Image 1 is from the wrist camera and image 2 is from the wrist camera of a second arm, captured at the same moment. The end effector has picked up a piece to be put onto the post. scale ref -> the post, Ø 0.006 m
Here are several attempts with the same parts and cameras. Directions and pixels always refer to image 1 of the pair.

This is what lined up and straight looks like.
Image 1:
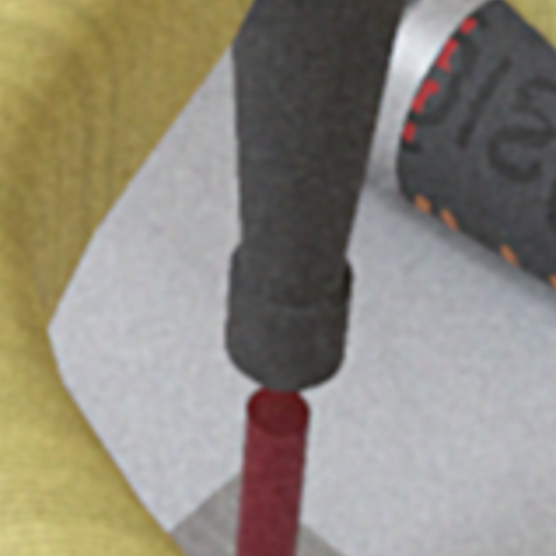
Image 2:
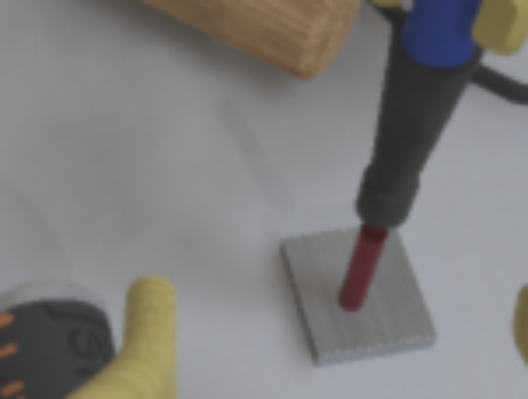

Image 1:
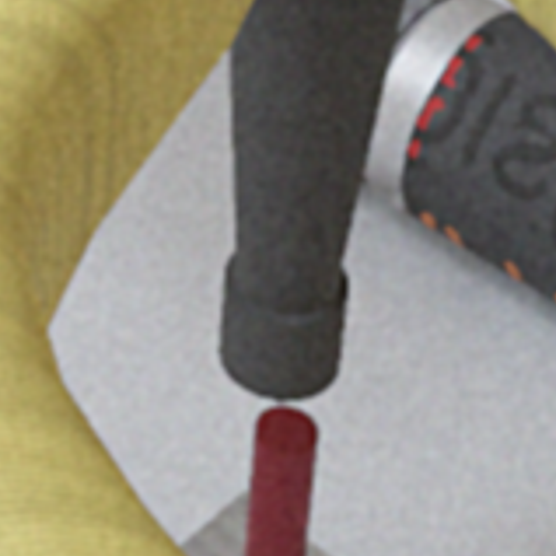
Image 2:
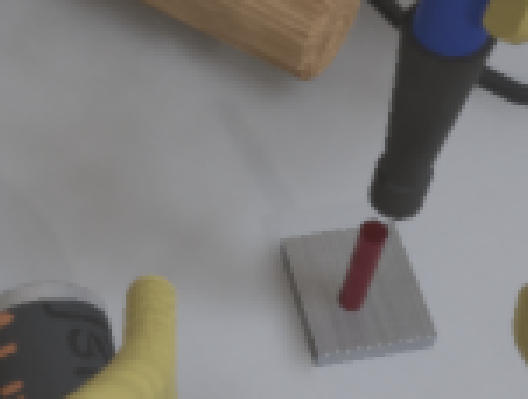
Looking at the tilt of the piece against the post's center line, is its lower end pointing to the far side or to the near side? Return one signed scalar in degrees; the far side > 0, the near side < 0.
-2
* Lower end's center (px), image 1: [278, 358]
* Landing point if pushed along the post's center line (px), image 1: [271, 443]
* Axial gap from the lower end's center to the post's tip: 0.0104 m

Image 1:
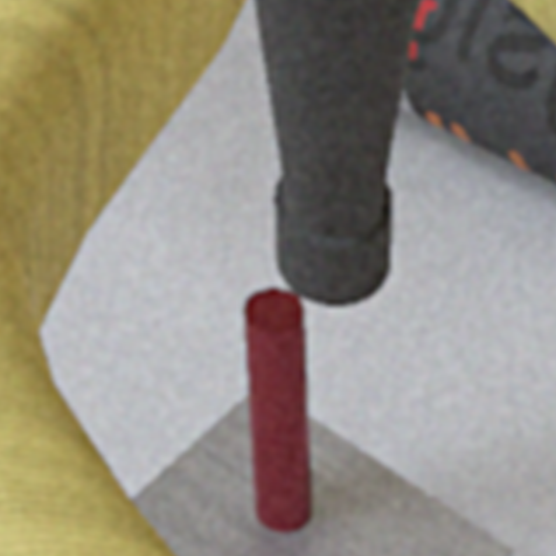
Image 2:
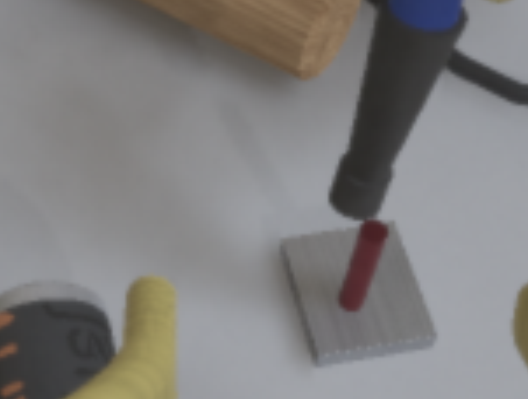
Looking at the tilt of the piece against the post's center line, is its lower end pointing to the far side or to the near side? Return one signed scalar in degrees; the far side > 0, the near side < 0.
+10
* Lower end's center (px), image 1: [333, 259]
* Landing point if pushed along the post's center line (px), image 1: [334, 305]
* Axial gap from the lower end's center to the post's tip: 0.0057 m
